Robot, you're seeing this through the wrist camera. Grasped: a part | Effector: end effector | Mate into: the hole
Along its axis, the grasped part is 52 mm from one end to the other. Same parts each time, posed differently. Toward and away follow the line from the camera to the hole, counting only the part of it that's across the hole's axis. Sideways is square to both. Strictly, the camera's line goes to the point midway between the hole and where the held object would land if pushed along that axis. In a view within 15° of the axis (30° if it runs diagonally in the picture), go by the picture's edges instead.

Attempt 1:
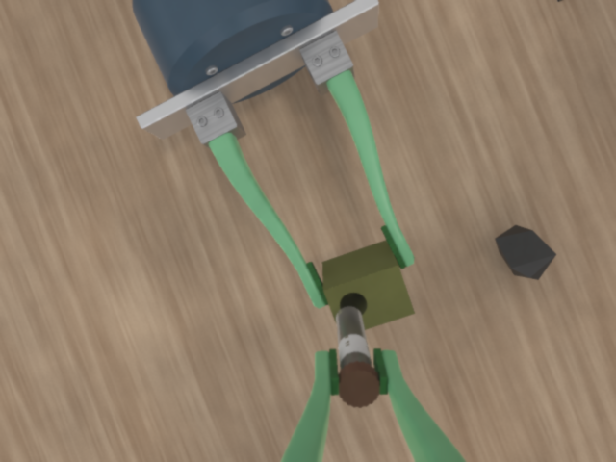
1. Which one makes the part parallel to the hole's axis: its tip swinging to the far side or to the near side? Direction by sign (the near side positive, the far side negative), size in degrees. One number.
0

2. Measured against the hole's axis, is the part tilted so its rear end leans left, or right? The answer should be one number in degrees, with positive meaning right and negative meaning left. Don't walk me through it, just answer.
0

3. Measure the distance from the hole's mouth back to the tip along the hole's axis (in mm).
7.5 mm

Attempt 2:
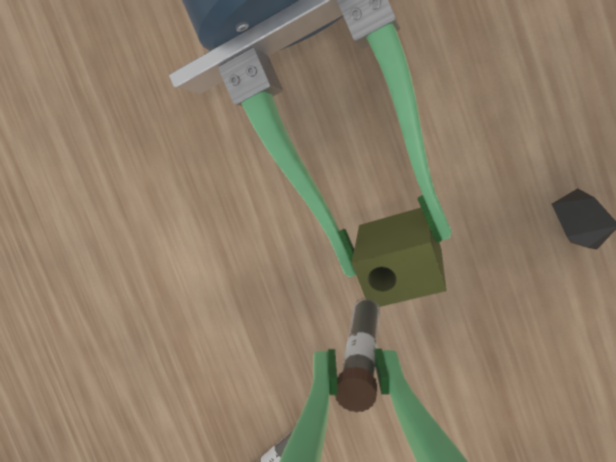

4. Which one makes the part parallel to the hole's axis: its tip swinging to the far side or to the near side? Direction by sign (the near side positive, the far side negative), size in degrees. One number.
2

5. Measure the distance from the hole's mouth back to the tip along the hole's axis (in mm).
8.3 mm

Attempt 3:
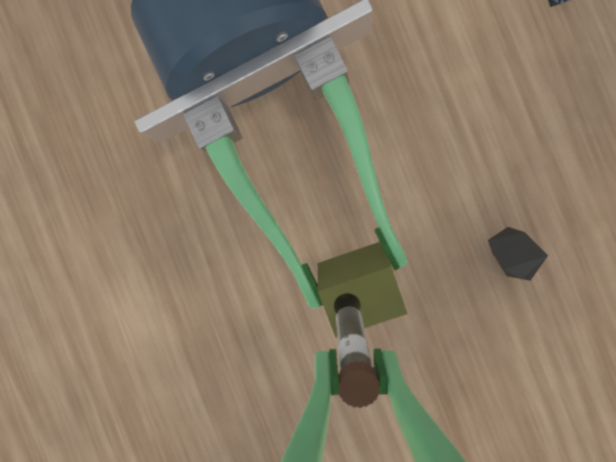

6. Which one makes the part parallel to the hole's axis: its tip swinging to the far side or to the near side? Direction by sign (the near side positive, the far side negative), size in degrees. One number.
0

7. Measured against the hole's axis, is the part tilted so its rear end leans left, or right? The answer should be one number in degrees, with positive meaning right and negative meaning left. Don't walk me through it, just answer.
0

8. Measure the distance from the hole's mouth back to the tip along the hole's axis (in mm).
11.7 mm

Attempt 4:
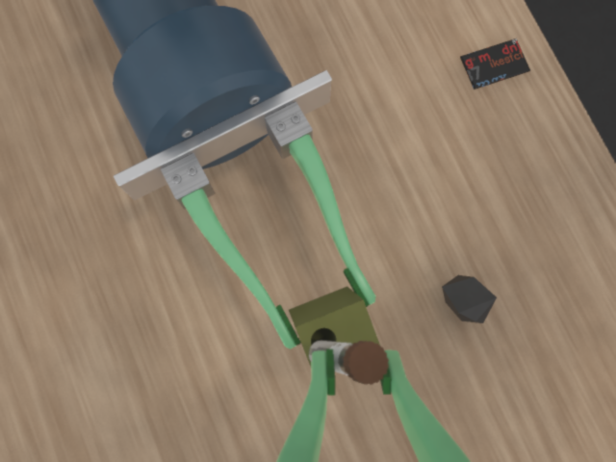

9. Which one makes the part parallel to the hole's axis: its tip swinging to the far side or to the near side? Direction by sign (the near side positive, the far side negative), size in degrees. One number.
8

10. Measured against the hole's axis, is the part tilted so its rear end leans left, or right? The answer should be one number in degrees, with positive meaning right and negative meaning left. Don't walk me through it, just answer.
13

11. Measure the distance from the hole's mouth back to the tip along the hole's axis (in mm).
21.6 mm

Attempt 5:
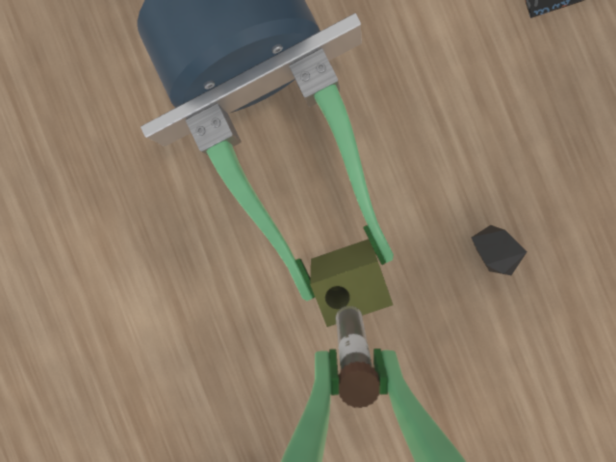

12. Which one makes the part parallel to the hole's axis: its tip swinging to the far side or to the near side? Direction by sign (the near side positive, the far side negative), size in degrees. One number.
0

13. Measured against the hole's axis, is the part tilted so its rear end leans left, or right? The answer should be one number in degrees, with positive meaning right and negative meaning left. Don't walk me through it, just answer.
0

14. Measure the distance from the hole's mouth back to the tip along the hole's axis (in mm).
29.7 mm

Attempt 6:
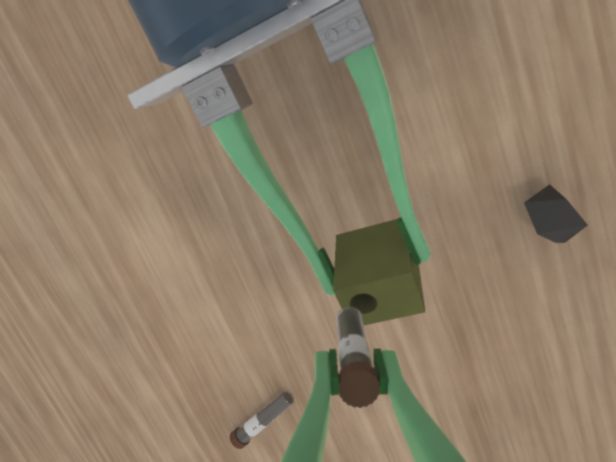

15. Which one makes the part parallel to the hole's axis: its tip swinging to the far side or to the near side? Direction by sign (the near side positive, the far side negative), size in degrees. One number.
21

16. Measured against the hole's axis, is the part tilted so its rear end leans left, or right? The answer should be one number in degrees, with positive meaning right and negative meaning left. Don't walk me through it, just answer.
4

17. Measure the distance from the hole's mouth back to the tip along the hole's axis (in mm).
7.3 mm

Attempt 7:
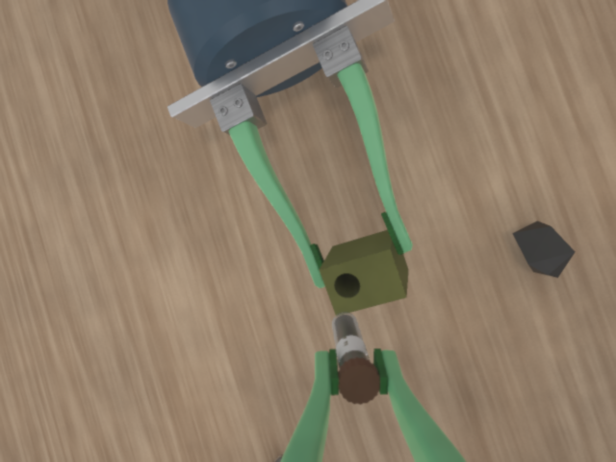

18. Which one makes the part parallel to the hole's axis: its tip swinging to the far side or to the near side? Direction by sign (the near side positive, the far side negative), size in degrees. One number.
8

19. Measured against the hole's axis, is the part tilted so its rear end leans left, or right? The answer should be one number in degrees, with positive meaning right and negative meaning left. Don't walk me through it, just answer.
11

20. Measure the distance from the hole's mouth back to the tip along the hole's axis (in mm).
20.4 mm

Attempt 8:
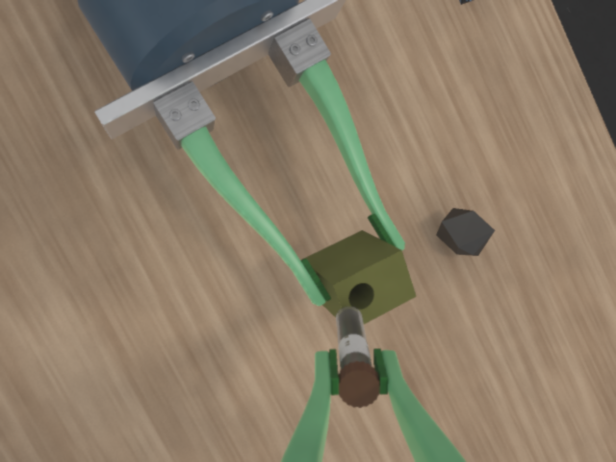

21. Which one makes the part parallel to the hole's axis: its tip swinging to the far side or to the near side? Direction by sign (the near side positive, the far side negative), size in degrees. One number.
14

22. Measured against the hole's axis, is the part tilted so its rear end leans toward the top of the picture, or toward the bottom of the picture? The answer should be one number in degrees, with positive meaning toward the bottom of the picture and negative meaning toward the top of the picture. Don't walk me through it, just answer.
15

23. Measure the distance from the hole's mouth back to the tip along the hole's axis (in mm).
2.5 mm
